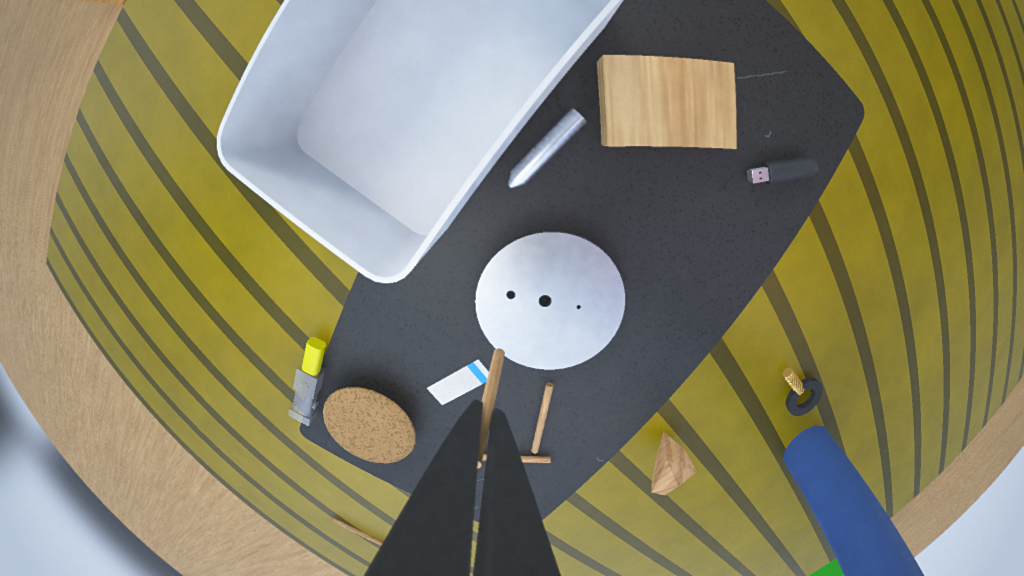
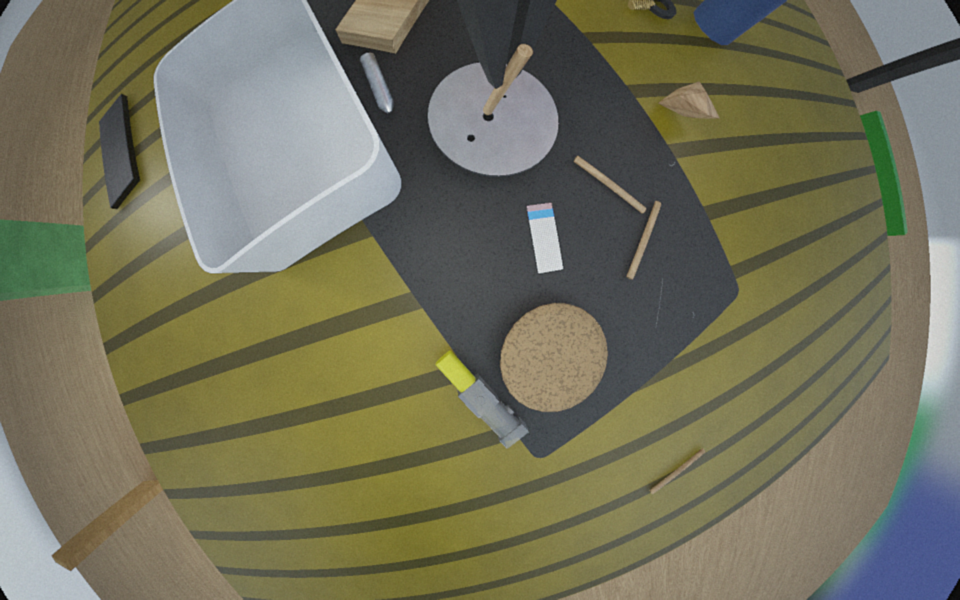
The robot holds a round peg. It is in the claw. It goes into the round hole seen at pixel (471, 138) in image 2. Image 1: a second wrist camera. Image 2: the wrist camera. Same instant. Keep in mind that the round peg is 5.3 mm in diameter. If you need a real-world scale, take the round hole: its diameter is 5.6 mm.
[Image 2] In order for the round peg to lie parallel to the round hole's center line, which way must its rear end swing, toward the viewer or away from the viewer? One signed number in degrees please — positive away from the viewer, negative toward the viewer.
5
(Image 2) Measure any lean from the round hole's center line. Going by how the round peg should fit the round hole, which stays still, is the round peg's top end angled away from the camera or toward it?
The top end is angled 5 degrees toward the camera.
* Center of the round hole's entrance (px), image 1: (510, 294)
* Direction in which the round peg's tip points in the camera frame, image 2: [-0.16, -0.20, 0.97]
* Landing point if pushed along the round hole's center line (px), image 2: (479, 145)
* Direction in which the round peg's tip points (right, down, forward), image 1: [0.11, -0.48, 0.87]
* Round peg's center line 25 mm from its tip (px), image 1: (491, 388)
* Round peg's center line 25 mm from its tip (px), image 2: (498, 92)
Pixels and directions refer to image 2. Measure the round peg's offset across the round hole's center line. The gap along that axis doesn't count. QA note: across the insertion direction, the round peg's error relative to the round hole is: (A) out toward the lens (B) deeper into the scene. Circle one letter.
A
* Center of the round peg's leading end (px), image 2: (487, 110)
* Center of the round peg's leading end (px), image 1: (499, 352)
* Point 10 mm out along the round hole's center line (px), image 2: (471, 132)
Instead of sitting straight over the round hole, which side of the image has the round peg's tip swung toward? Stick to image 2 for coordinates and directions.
Left
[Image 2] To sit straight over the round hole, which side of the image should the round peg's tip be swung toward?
Right
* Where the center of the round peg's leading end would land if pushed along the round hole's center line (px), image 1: (506, 306)
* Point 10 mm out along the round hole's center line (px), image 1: (509, 301)
